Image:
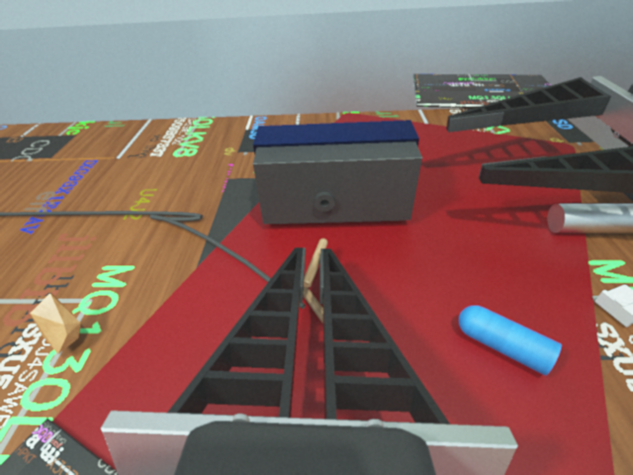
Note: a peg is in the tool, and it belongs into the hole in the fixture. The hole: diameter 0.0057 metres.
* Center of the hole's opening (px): (324, 203)
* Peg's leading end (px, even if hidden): (323, 241)
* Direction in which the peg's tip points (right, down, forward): [0.27, -0.55, 0.79]
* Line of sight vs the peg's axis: 37 deg
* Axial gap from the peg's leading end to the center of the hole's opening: 23.3 mm
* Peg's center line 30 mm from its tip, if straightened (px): (324, 280)
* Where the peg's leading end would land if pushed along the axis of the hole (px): (323, 217)

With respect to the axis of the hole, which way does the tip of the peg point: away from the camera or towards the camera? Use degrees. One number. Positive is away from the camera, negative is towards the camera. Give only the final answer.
8

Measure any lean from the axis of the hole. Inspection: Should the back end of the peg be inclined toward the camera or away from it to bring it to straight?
The back end should be inclined 8° away from the camera.

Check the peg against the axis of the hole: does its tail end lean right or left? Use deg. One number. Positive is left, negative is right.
14

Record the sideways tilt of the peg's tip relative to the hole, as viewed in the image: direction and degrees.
Right, 14°

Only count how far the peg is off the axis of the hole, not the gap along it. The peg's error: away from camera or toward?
Away from the camera.
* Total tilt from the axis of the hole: 16 deg
